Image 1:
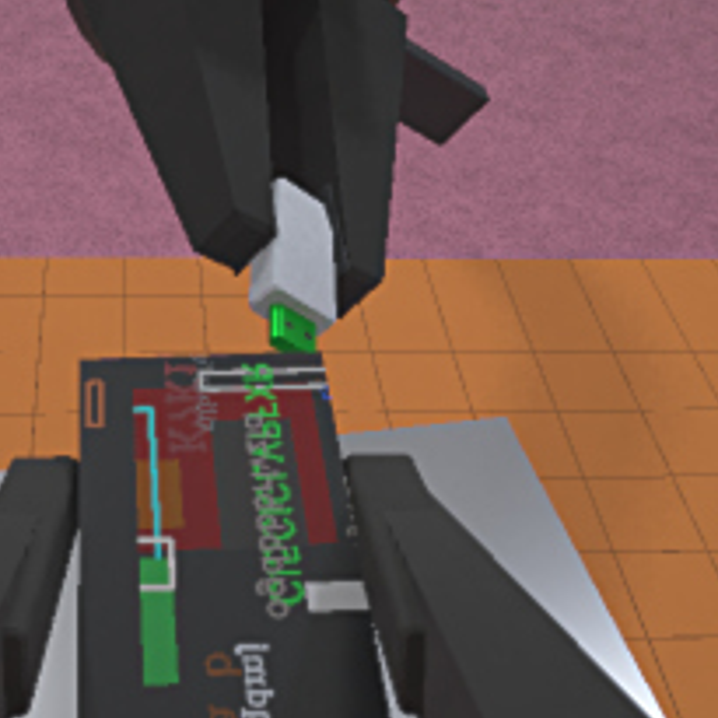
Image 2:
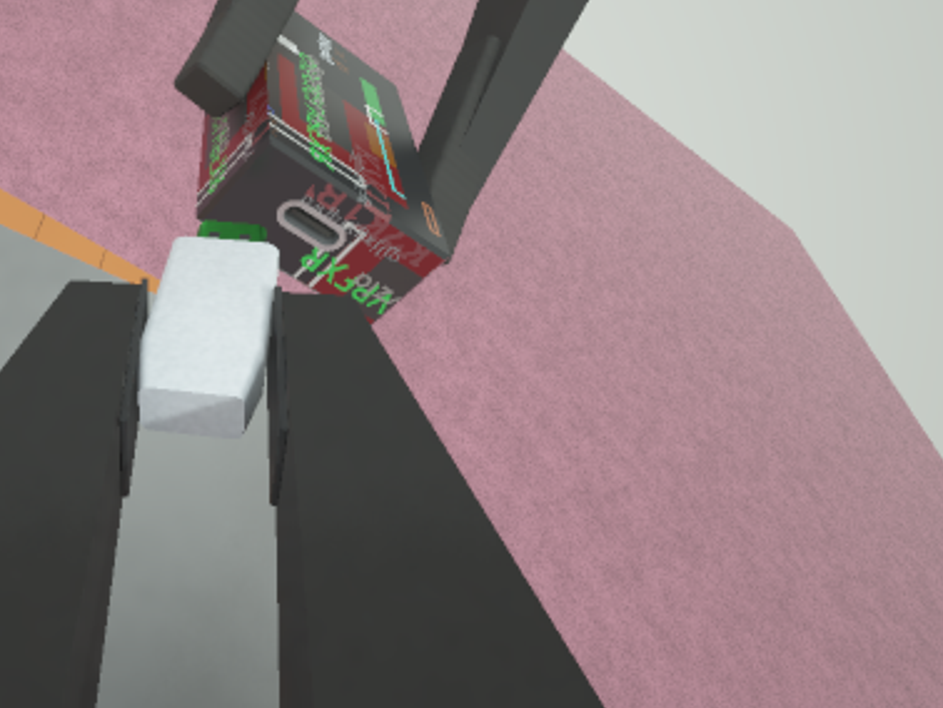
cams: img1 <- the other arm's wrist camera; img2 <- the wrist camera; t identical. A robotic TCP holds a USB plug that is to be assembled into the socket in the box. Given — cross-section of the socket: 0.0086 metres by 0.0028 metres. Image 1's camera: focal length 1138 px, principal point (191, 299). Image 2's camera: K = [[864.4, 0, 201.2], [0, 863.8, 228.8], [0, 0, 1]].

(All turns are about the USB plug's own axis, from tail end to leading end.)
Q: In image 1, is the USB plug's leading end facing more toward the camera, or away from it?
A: toward
